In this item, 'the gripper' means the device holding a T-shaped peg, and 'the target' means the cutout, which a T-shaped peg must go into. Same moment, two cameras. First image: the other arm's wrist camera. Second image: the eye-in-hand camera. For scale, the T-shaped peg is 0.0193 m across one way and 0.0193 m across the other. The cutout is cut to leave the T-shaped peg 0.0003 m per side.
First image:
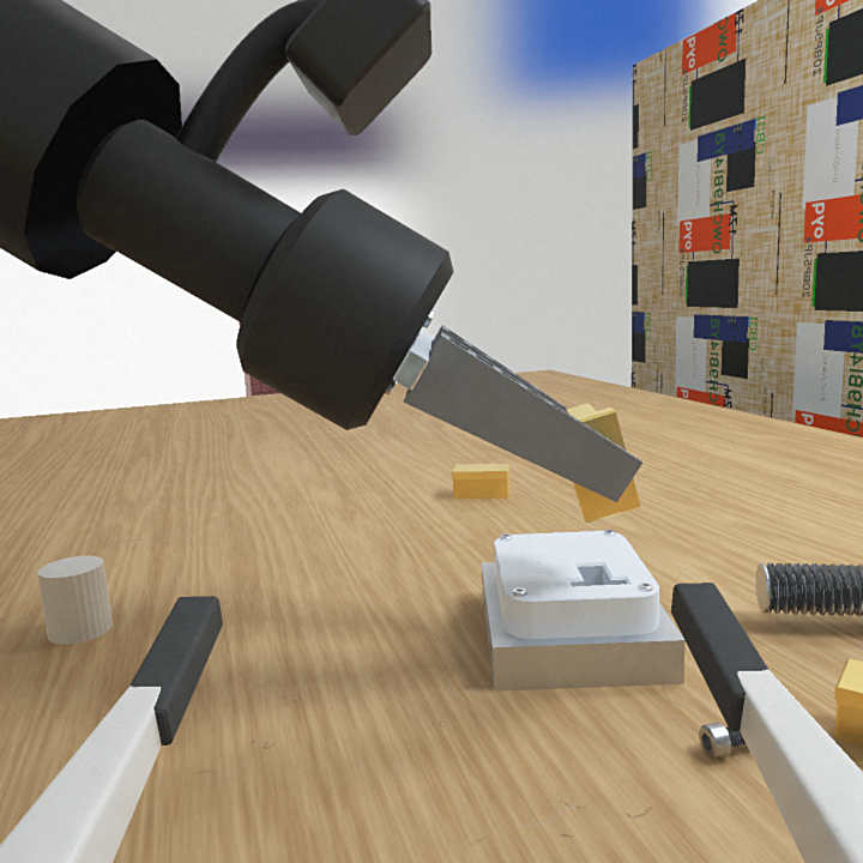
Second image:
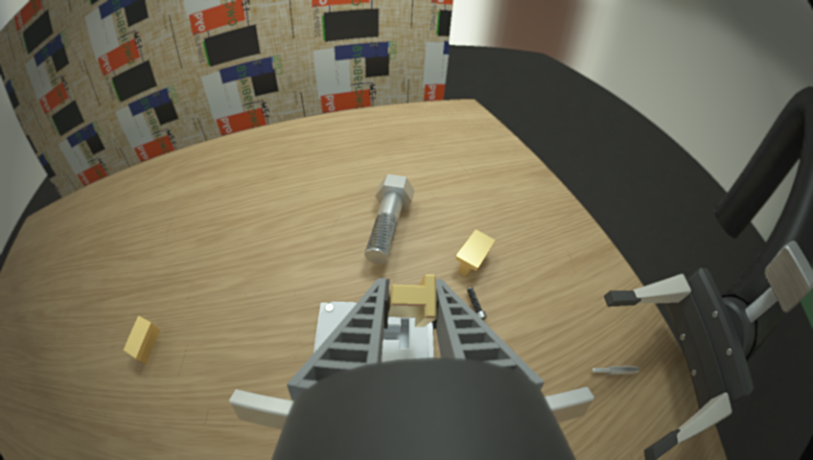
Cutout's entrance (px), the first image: [594, 573]
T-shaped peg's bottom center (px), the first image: [607, 507]
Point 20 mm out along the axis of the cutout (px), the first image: [594, 521]
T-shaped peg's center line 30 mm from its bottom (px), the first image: [585, 427]
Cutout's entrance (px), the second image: [393, 332]
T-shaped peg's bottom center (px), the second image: [406, 309]
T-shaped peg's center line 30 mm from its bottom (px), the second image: [412, 298]
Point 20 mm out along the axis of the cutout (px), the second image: [393, 320]
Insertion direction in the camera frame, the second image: [-0.03, 0.67, 0.74]
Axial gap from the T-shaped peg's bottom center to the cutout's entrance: 27.3 mm
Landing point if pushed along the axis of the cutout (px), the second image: [404, 327]
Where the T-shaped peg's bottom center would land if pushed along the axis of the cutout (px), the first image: [607, 580]
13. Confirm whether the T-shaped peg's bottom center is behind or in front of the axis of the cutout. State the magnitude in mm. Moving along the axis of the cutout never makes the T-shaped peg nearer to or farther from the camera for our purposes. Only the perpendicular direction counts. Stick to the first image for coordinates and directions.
In front, 5.8 mm
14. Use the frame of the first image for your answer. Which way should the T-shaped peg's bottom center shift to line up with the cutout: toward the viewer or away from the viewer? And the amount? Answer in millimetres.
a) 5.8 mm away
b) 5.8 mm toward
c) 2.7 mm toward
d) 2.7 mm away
a
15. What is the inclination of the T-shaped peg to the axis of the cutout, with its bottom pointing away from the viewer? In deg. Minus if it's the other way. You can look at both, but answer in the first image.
5.7
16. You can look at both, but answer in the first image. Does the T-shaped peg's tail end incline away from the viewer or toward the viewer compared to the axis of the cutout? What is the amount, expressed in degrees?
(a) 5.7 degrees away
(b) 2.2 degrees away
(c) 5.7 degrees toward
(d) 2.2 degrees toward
c
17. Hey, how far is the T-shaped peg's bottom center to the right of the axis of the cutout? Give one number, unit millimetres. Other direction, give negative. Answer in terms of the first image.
4.5
